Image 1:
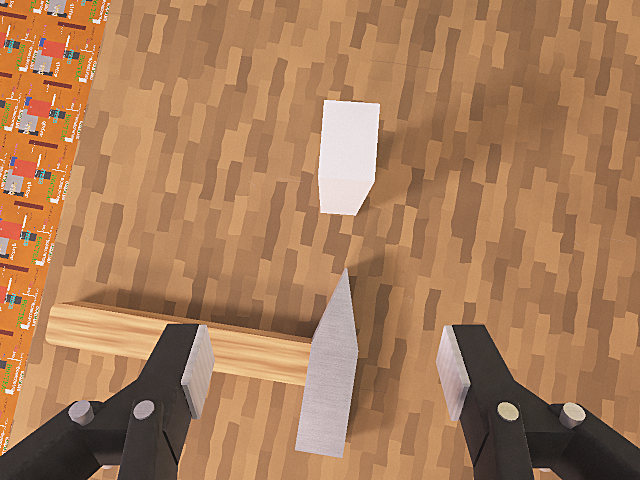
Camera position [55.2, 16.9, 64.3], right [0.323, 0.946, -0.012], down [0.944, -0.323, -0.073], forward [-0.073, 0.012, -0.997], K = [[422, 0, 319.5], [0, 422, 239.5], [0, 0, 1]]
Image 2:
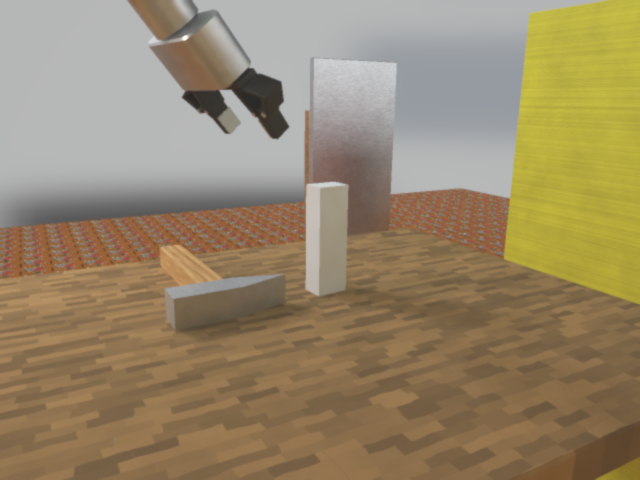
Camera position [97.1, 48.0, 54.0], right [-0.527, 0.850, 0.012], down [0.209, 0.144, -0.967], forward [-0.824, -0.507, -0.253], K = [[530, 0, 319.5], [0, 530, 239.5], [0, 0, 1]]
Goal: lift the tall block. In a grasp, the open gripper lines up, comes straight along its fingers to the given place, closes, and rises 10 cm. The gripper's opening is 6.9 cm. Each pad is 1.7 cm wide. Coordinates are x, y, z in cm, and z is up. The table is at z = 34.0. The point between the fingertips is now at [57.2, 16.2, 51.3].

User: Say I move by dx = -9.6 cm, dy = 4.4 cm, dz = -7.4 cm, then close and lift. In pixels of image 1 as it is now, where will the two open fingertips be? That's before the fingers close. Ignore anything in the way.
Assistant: [277, 103] and [416, 102]

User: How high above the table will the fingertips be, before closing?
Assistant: 9.9 cm

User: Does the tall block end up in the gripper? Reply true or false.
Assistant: true
